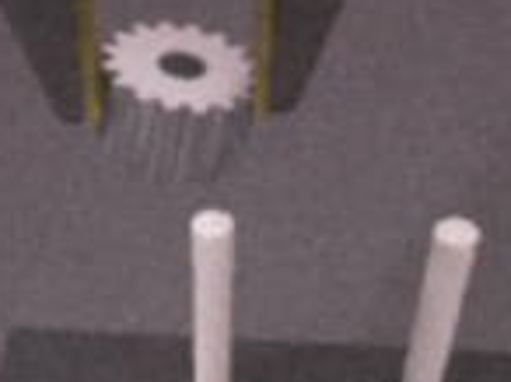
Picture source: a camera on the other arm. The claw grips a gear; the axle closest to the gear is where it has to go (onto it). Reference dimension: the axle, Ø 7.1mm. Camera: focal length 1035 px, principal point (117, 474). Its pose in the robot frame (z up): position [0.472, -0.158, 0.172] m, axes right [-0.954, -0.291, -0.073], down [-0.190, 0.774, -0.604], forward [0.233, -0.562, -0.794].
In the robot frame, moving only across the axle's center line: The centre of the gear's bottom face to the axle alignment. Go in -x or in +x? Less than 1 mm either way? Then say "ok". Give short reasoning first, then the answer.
Move right ≈ 7.3 mm, along [-0.97, -0.26, 0.00]
Move away from the camera ≈ 2.9 mm, along [0.26, -0.97, 0.00]
x: 7.3 × -0.97 + 2.9 × 0.26 = -6.3 mm
Answer: -x

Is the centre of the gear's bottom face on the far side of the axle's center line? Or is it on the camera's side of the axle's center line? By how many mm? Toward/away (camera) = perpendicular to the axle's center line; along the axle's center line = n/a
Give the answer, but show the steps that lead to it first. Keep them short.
Bottom at (167, 141), axle at (212, 224)
Gap along the axis ≈ 19.4 mm
Pushed straight on, it lands at (171, 236)
Its miss has a component of 10.6 px towards the camera
Scale that way ≈ 3.71 px/mm
Offset = 10.6 / 3.71 = 2.9 mm
Answer: Camera's side, 2.9 mm

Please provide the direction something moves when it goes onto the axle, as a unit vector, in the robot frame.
[0.00, 0.00, -1.00]

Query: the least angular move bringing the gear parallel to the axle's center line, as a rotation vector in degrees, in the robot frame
[-4, 10, 0]

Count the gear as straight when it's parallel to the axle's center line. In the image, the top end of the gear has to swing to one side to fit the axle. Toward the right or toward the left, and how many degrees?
Toward the left, 11°

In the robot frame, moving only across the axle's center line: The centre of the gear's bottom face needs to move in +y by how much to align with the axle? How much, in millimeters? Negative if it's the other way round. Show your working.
Move right ≈ 7.3 mm, along [-0.97, -0.26, 0.00]
Move away from the camera ≈ 2.9 mm, along [0.26, -0.97, 0.00]
y: 7.3 × -0.26 + 2.9 × -0.97 = -4.7 mm
Answer: -4.7

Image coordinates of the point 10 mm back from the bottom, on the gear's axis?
(178, 85)

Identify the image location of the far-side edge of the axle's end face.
(212, 211)

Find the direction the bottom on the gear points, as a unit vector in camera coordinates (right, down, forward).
[-0.12, 0.62, 0.78]
